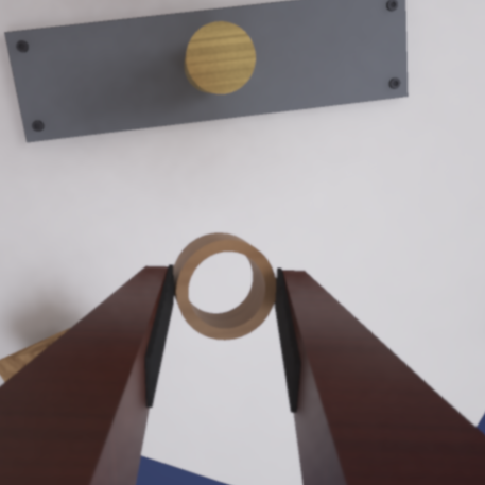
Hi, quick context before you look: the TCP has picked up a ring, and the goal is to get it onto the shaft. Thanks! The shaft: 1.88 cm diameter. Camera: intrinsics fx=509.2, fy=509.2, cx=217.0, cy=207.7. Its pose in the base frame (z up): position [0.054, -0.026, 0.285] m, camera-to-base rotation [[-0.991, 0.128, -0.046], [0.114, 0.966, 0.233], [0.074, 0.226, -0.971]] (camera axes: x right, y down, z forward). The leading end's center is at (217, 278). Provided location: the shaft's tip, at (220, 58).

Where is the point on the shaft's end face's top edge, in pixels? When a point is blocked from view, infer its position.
(221, 21)
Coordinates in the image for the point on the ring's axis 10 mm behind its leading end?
(224, 287)
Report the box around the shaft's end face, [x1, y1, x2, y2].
[186, 21, 255, 94]
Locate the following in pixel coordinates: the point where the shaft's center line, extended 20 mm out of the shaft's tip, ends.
(228, 53)
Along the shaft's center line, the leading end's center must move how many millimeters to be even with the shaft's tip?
Can't tell exactly from nearly end-on: probably 1 to 16 mm. A look from the side would help.
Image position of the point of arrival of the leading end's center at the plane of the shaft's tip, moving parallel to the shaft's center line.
(215, 266)
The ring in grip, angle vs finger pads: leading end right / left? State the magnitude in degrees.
left, 12°
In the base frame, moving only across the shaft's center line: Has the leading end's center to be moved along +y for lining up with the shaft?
no
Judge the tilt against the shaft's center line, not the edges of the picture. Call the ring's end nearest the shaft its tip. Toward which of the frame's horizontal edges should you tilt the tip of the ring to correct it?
Toward the top edge
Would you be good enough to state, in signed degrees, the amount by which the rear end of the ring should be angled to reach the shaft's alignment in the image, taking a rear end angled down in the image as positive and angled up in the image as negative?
+7°
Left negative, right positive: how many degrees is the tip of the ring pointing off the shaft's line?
-6°
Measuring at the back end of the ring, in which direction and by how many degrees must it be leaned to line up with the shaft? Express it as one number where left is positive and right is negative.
+6°
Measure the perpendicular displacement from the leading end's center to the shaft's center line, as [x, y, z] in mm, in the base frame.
[-8.2, -58.4, 0.0]
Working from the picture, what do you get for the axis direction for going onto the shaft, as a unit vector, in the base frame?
[0.00, 0.00, -1.00]
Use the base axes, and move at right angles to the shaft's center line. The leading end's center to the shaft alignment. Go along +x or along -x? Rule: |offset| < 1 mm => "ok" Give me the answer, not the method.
-x
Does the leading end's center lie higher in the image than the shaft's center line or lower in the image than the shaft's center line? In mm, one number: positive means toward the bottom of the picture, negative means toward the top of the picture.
+59
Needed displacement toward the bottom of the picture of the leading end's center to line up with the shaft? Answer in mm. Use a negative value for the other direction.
-59
